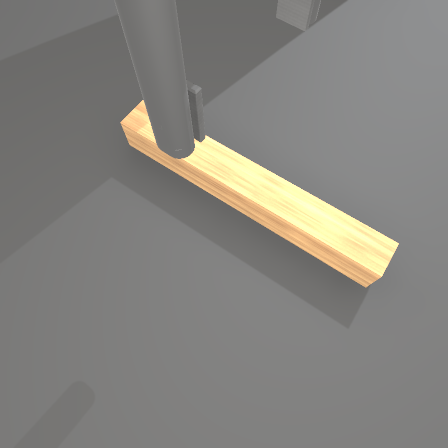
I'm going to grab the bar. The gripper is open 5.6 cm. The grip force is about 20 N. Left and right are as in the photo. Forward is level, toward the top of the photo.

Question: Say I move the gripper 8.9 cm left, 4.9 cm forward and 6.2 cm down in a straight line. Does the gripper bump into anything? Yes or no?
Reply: No
